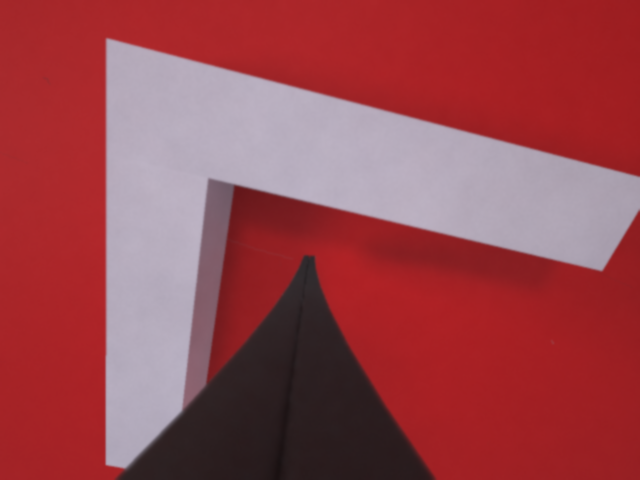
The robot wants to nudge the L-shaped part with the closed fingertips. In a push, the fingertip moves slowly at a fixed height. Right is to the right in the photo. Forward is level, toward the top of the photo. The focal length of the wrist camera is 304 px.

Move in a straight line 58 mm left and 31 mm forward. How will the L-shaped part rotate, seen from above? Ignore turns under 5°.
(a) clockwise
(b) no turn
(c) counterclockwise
b

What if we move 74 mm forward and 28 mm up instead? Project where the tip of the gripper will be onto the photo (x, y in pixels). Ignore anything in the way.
[299, 4]

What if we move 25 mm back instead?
[310, 324]
